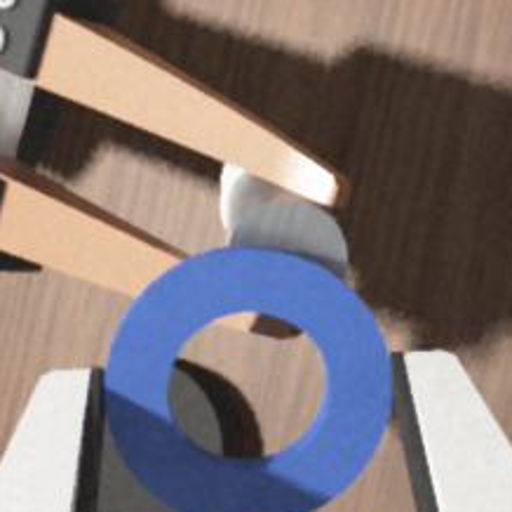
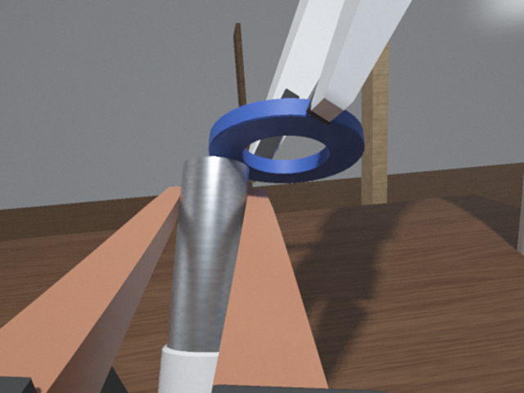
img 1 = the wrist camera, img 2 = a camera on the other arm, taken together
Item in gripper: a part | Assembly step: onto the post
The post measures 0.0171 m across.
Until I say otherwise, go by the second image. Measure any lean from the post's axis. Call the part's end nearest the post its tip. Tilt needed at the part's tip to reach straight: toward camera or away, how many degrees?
Away, 4°
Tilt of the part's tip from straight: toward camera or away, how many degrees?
Toward, 4°
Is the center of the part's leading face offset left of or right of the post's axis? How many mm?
17.8 mm right
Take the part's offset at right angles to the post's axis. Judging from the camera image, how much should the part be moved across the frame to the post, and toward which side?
17.8 mm toward the left
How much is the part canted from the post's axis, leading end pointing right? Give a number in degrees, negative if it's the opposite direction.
1
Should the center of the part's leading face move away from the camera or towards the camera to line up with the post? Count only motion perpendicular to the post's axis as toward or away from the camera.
Away
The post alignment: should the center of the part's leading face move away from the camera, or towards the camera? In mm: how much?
1.5 mm away
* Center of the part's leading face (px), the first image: (246, 383)
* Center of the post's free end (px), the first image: (286, 259)
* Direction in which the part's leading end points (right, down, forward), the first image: [-0.05, -0.19, 0.98]
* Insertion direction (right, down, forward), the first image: [0.03, -0.19, 0.98]
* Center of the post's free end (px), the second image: (216, 168)
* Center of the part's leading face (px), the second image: (285, 156)
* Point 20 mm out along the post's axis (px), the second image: (220, 99)
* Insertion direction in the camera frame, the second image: [-0.03, 0.97, -0.25]
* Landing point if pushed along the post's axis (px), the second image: (285, 169)
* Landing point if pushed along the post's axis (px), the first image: (245, 375)
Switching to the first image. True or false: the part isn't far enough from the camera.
False
